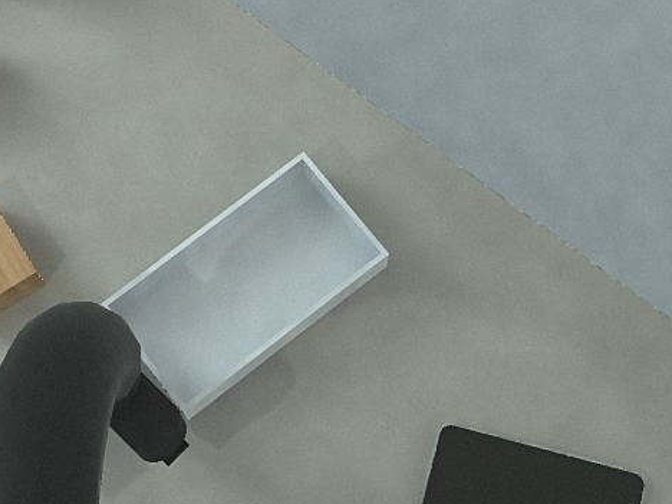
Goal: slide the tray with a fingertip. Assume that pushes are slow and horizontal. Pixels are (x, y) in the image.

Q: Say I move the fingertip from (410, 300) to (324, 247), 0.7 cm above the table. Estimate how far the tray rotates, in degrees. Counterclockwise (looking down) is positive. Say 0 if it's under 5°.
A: 28
